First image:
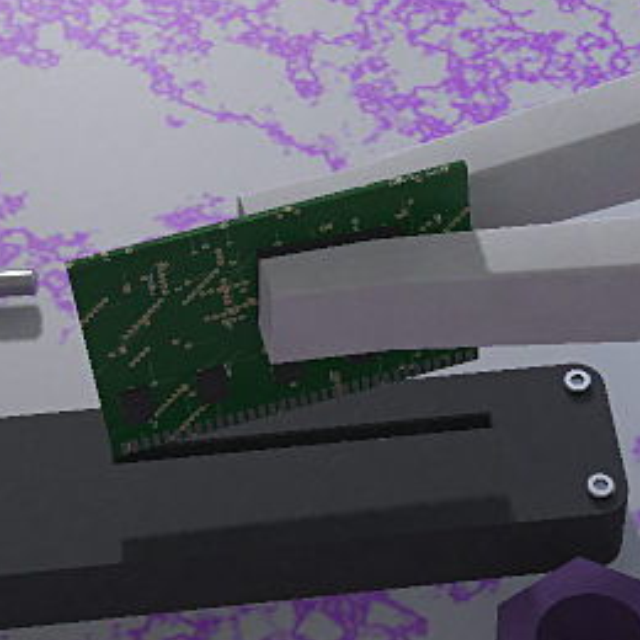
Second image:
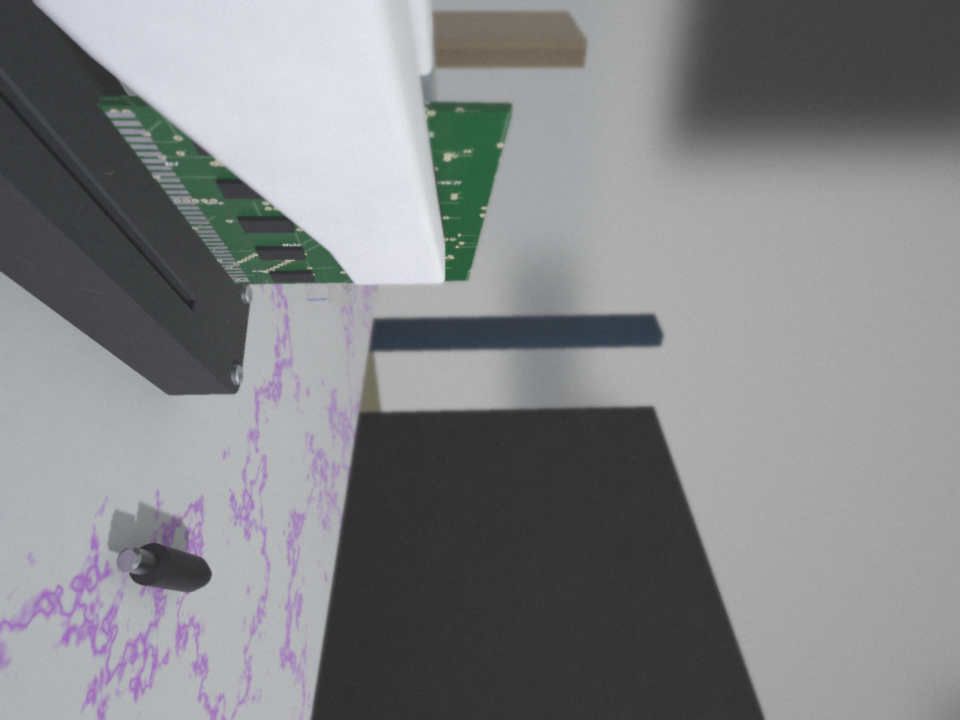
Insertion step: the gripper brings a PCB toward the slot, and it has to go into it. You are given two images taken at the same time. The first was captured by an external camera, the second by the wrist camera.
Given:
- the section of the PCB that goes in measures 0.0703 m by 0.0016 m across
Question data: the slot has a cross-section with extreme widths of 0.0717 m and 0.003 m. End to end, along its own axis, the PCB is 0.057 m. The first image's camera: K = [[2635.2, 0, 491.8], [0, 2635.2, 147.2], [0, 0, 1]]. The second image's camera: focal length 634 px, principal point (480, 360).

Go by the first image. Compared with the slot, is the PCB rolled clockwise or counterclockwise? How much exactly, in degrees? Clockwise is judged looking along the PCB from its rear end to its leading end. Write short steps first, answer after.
Across its leading end, its midline runs from (120, 453) to (470, 358)
Matched to the slot, that would run from (116, 430) to (476, 379)
So it's rolled about 9° counterclockwise
Final answer: 9° counterclockwise
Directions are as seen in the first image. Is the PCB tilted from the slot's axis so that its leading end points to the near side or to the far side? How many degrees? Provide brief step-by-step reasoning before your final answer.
Leading end at (297, 405)
50 mm back along its center line: (272, 237)
If it were straight, that would be at (292, 225)
The difference has a component of 10.9 px to the near side
At about 4.31 px/mm, that's 10.9 / 4.31 = 2.5 mm
Its rear end leans asin(2.5 / 50) = 3° that way, so its leading end points to the far side
Final answer: 3° to the far side
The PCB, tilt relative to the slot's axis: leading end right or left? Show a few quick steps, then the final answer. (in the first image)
Leading end at (297, 405)
50 mm back along its center line: (272, 237)
If it were straight, that would be at (292, 225)
The difference has a component of 21.1 px left
At about 5.82 px/mm, that's 21.1 / 5.82 = 3.6 mm
Its rear end leans asin(3.6 / 50) = 4° that way, so its leading end points right
Final answer: right
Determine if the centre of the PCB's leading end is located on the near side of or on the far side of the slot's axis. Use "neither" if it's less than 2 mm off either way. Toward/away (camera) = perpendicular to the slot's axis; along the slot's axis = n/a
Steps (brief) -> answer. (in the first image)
The first image: leading end at (297, 405), slot at (303, 438)
The second image: leading end at (185, 216), slot at (119, 218)
Let g be the gap along the axis, d the offset away from the first image's camera, and s the offset to the right in the first image
s ≈ -0.9 mm
In the first image it looks 6.1 mm out along the axis: 0.61 g + 0.79 d = 6.1
In the second image it looks 10.9 mm out along the axis: 0.89 g - 0.29 d - 0.35 s = 10.9
Solving: g = 11.5 mm, d = -1.2 mm
Final answer: neither
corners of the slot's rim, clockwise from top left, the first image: (113, 450), (488, 413), (490, 426), (114, 462)
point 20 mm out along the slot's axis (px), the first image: (301, 371)
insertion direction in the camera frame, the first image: [-0.04, 0.69, 0.72]
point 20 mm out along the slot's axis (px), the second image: (228, 217)
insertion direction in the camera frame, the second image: [-1.00, 0.02, -0.03]
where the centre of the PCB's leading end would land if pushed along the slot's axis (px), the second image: (123, 217)
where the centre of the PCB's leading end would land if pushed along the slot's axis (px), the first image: (298, 443)
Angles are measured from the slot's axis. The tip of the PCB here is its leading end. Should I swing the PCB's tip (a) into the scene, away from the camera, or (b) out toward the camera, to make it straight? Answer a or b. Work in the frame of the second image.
a
